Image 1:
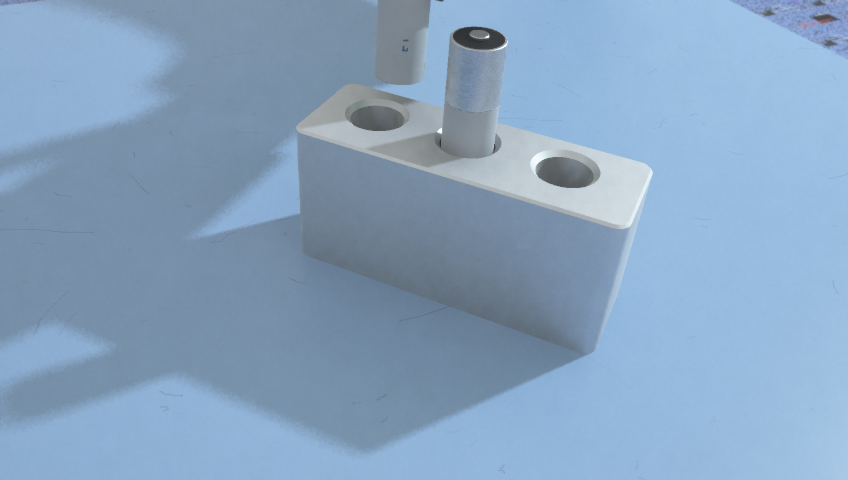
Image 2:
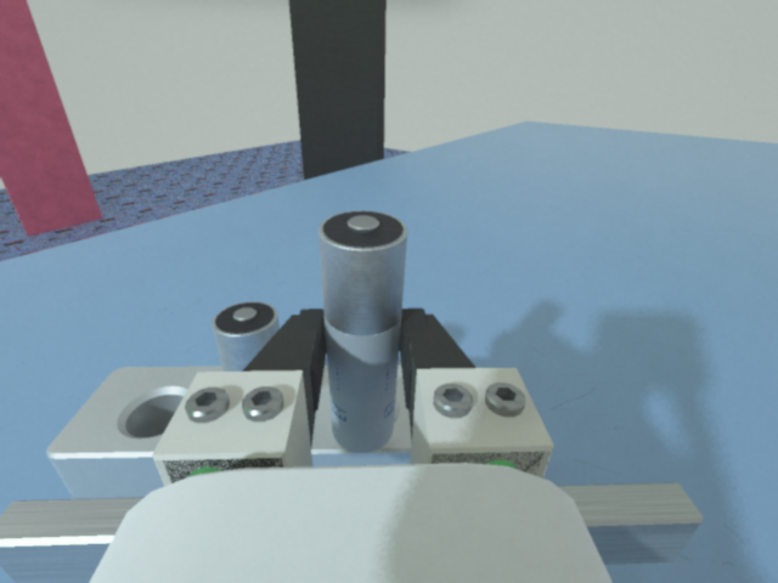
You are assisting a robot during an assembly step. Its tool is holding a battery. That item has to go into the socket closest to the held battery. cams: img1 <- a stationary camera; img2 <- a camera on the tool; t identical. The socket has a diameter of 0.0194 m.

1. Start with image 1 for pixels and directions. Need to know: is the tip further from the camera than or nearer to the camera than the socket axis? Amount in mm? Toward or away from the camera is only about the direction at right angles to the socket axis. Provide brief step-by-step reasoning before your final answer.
Image 1: tip at [399, 76], socket at [377, 114]
Image 2: tip at [362, 426], socket at [366, 408]
Let g be the gap along the axis, d the offset away from image 1's camera, and s the offset to the right in image 1
s ≈ 7.2 mm
In image 1 it looks 14.0 mm out along the axis: 0.87 g + 0.49 d - 0.01 s = 14.0
In image 2 it looks -5.1 mm out along the axis: 0.7 g - 0.65 d - 0.3 s = -5.1
Solving: g = 8.5 mm, d = 13.7 mm
Answer: Further, 13.7 mm

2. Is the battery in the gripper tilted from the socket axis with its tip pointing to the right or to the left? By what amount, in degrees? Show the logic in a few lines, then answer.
Tip at [399, 76]
20 mm back along its center line: [402, 21]
If it were straight, that would be at [401, 23]
The difference has a component of 1.5 px to the right
At about 2.87 px/mm, that's 1.5 / 2.87 = 0.5 mm
Its tail end leans asin(0.5 / 20) = 1° that way, so its tip points to the left
Answer: Left, 1°

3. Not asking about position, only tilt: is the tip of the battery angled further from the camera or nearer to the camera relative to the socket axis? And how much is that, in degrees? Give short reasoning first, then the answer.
If it were straight, the battery would be seen about 63° from end-on
It's seen about 68° from end-on
Its tail end leans 68 - 63 = 5° further from the camera, so its tip points nearer to the camera
Answer: Nearer, 5°

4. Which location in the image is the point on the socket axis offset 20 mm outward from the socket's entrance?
[378, 62]

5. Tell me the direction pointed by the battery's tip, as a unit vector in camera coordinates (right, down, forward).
[-0.08, 0.83, 0.55]

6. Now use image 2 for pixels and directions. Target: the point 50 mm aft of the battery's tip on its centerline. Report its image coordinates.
[363, 287]

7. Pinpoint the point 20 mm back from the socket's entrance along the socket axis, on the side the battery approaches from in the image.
[365, 362]

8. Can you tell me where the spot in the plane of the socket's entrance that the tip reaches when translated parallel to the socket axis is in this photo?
[363, 445]

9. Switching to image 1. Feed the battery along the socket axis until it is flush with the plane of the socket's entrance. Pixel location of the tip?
[398, 96]

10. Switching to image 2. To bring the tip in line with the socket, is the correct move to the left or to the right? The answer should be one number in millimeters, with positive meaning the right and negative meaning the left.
1.1

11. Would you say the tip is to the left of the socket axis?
Yes
